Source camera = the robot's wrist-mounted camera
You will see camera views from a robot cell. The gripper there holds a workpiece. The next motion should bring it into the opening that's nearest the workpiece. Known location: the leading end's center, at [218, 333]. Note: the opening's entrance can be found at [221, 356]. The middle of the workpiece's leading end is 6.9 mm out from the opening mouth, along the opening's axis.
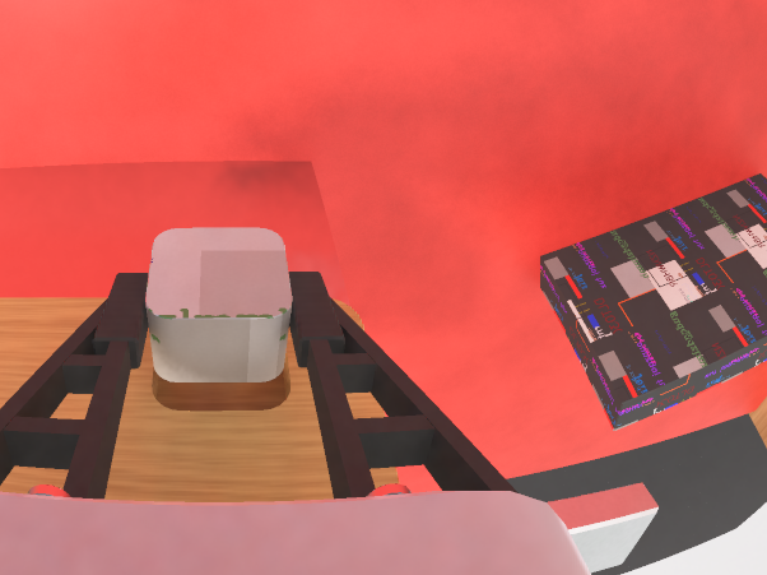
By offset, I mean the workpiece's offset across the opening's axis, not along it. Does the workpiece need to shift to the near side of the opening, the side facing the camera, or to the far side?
near
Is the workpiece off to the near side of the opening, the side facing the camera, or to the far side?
far
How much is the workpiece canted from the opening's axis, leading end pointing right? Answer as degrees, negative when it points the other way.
0
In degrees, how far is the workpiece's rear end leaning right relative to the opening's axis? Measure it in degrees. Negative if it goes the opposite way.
0
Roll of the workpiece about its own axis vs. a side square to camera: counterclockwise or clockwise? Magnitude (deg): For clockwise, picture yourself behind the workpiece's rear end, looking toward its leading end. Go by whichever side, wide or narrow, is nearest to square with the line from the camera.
0°
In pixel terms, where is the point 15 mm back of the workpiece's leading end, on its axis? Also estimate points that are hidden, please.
[218, 287]
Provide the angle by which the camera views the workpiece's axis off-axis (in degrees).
43
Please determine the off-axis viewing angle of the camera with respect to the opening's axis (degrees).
41
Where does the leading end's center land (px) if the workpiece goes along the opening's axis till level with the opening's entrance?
[218, 352]
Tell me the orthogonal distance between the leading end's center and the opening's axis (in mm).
1
